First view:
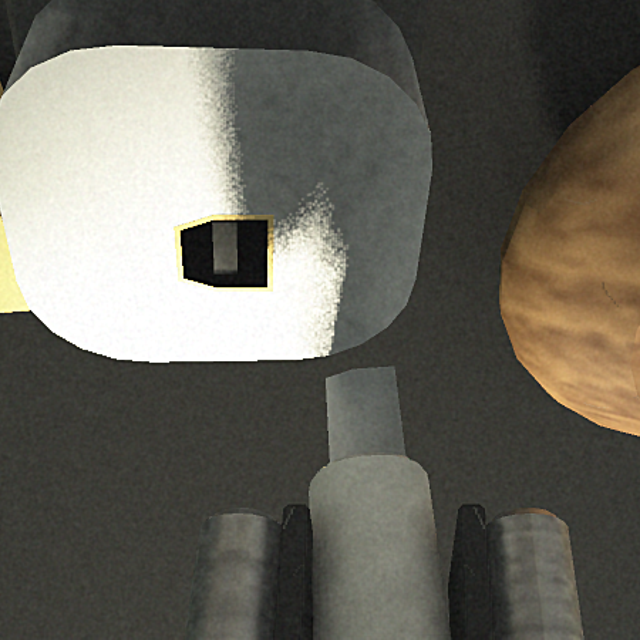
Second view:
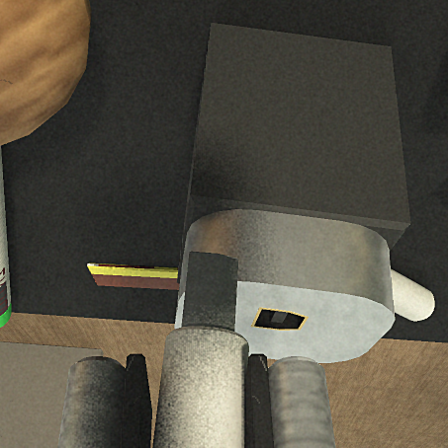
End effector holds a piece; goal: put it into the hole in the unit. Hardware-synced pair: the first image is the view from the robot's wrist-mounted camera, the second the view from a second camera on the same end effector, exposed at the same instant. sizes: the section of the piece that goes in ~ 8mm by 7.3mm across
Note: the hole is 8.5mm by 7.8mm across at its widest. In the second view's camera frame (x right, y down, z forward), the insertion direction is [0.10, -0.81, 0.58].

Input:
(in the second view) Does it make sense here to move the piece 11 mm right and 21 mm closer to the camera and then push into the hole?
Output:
No. That move goes the wrong way. Twist the piece 5° clockwise, as seen from its back end. Move the piece 11 mm right and 21 mm farther from the camera. Then guide it straight in.
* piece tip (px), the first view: [360, 390]
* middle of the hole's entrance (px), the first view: [224, 254]
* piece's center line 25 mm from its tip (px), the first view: [380, 619]
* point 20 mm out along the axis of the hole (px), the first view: [215, 432]
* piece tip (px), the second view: [213, 264]
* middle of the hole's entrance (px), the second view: [279, 320]
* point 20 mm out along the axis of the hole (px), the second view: [276, 441]
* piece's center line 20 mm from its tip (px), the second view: [202, 400]
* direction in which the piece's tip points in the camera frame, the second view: [0.09, -0.80, 0.59]
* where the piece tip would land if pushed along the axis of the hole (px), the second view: [213, 263]
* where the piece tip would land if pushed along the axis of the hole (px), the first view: [360, 389]
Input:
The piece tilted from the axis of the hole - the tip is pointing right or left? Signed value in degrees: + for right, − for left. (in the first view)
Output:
0
